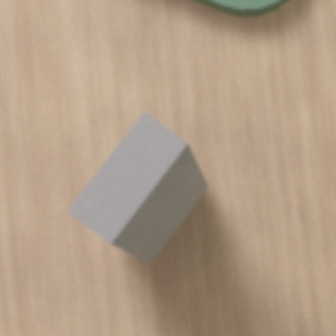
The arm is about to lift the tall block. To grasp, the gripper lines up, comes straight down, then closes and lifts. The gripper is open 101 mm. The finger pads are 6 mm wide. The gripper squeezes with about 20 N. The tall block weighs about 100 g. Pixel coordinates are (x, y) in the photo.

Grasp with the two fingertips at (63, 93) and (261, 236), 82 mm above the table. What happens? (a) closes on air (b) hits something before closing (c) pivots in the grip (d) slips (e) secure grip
e
